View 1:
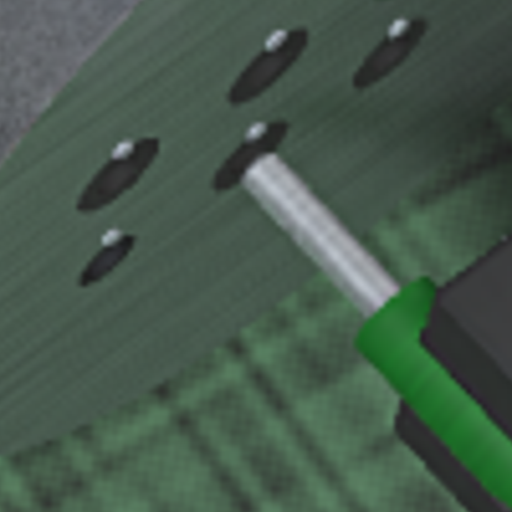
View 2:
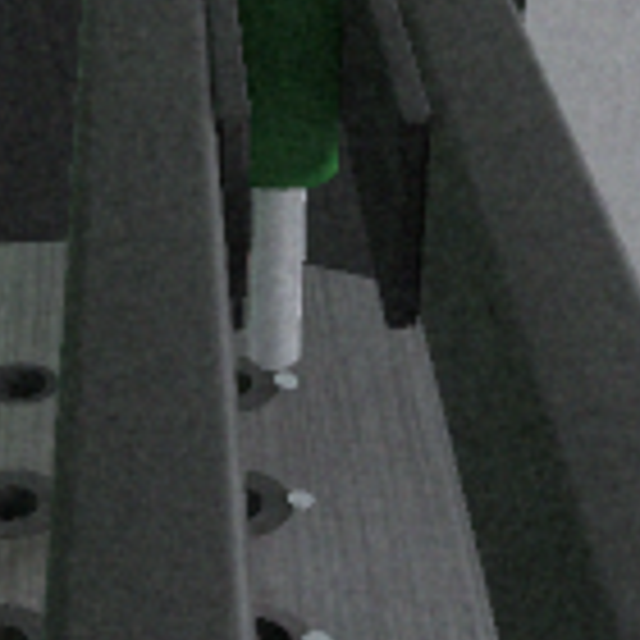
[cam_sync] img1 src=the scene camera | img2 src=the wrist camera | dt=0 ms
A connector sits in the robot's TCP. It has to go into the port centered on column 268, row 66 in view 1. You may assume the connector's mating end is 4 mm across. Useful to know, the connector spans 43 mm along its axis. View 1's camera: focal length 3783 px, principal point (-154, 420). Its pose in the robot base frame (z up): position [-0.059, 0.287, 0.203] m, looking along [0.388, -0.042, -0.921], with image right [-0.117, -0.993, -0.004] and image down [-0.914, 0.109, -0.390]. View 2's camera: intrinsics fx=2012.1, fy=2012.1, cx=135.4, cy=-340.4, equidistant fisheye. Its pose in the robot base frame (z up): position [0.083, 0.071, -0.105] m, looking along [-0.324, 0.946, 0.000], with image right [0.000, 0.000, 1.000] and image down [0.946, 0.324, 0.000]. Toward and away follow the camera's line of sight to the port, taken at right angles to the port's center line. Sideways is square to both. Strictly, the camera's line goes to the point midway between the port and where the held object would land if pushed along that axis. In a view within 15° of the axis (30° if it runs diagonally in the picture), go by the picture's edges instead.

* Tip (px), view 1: (256, 165)
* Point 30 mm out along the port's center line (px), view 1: (493, 304)
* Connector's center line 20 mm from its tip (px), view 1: (408, 328)
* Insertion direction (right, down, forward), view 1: [-0.62, -0.72, 0.31]
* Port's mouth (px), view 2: (233, 503)
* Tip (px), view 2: (273, 360)
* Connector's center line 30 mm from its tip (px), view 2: (284, 21)
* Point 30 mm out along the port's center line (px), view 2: (242, 170)
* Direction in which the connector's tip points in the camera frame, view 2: [0.00, 0.98, 0.22]
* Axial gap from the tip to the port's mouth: 8.0 mm
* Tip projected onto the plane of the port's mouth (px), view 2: (270, 440)
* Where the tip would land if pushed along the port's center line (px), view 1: (197, 102)
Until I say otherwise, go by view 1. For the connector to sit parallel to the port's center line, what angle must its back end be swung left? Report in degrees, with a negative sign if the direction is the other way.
0
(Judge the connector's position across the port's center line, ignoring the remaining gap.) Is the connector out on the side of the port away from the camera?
No
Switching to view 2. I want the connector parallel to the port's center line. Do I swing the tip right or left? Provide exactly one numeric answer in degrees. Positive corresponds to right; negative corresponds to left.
0
